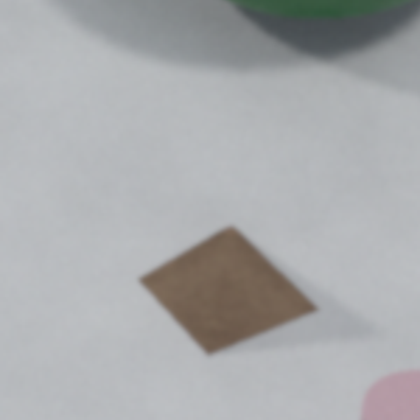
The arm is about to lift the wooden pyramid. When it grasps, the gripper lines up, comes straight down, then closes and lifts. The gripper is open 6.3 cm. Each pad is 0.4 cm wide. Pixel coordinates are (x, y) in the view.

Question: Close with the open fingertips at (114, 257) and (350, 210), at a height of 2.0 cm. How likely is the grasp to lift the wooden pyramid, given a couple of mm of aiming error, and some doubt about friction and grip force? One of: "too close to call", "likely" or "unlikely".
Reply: unlikely
